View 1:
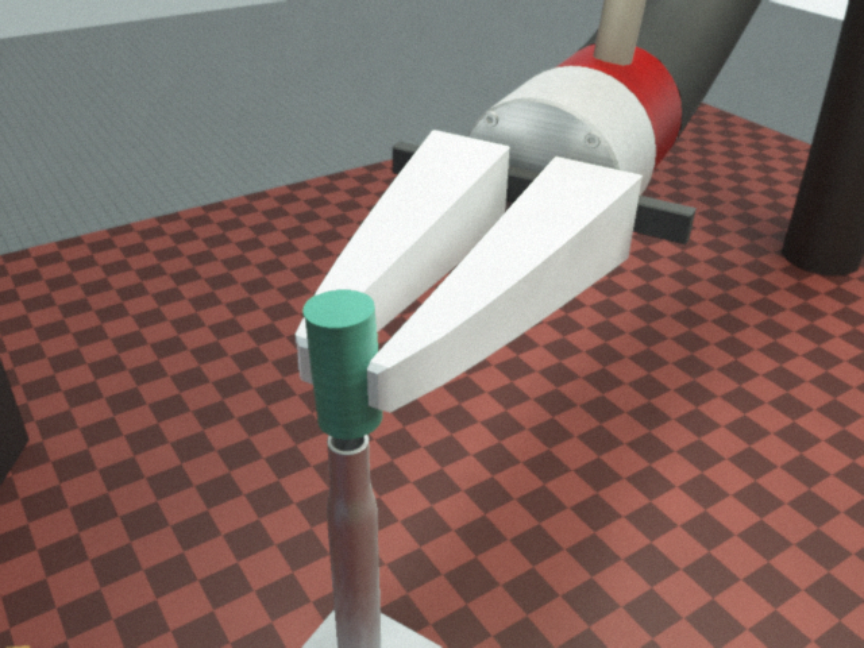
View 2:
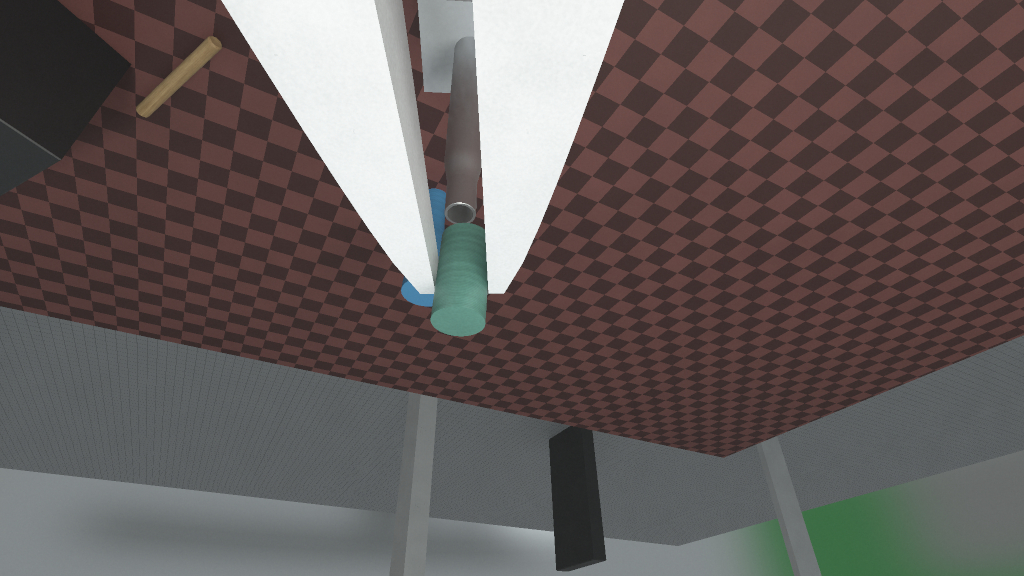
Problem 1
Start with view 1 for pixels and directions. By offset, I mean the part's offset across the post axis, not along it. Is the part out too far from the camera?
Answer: No

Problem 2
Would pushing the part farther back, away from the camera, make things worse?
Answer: No

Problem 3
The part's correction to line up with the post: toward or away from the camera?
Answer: Away

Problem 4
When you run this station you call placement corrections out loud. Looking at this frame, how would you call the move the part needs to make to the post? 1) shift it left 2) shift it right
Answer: 1

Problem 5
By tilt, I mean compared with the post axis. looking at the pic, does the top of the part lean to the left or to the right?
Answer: left

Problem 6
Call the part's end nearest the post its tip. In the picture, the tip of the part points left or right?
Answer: right
